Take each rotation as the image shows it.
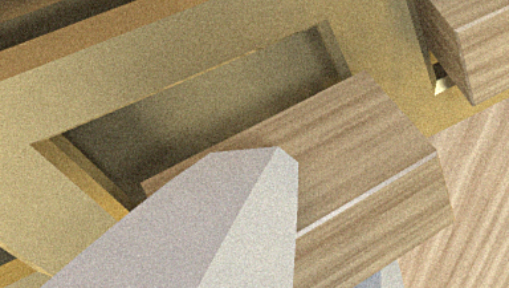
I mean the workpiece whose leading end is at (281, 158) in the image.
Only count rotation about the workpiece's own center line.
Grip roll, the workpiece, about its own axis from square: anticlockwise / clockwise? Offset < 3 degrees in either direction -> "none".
clockwise
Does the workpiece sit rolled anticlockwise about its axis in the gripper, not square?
no
